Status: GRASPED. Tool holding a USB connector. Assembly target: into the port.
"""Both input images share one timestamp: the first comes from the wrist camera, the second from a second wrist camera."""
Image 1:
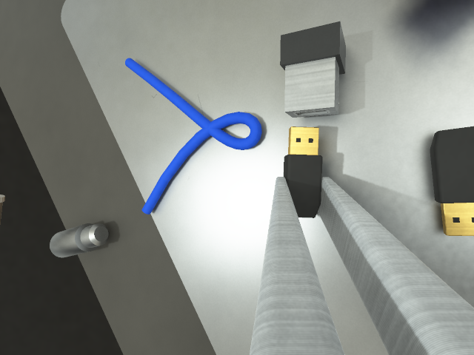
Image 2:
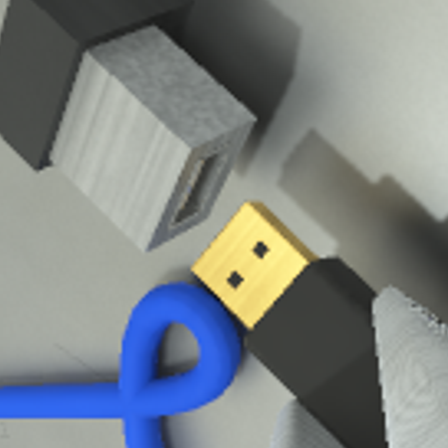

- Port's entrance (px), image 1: [311, 112]
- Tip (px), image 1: [303, 127]
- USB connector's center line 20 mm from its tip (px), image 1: [302, 174]
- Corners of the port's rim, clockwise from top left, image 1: [295, 112], [326, 109], [328, 112], [298, 115]
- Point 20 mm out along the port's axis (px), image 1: [310, 159]
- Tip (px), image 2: [224, 233]
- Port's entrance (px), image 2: [199, 187]
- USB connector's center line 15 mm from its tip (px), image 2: [305, 313]
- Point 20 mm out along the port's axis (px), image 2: [309, 291]
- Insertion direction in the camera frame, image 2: [-0.70, -0.66, 0.28]
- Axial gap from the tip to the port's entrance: 6.1 mm
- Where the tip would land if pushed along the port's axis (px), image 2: [192, 203]
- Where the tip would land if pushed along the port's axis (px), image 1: [304, 113]
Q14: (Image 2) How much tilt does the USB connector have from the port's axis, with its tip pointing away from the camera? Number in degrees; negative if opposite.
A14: -0.8
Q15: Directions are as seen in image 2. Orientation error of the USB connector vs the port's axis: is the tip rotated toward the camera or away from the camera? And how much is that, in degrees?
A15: 0.8° toward
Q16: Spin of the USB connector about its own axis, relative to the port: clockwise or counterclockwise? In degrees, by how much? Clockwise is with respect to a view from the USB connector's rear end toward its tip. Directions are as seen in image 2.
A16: 27.5° clockwise
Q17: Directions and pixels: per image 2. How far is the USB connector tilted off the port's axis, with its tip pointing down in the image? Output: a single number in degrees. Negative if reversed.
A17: -0.8
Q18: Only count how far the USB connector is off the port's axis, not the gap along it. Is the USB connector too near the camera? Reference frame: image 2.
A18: No
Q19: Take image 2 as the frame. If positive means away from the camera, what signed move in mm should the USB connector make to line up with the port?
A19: -2.5 mm
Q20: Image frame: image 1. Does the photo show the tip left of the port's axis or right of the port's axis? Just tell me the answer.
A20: Left
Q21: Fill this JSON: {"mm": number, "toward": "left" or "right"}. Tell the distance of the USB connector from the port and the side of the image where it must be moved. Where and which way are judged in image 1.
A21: {"mm": 3.2, "toward": "right"}
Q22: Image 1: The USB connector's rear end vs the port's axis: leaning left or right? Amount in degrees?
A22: 1.2° left
